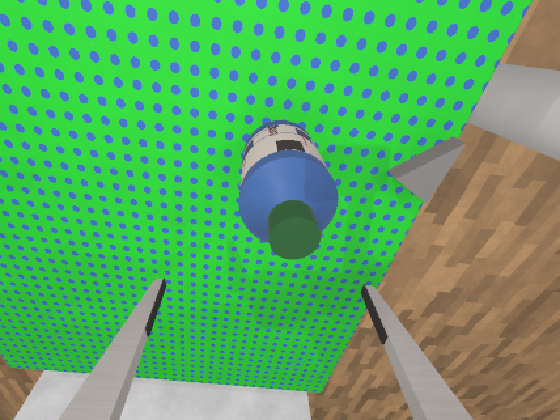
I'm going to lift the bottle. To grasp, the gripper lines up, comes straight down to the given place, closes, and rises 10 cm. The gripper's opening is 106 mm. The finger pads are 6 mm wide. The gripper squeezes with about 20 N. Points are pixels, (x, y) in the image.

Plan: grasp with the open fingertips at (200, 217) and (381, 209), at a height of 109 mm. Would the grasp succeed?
Yes
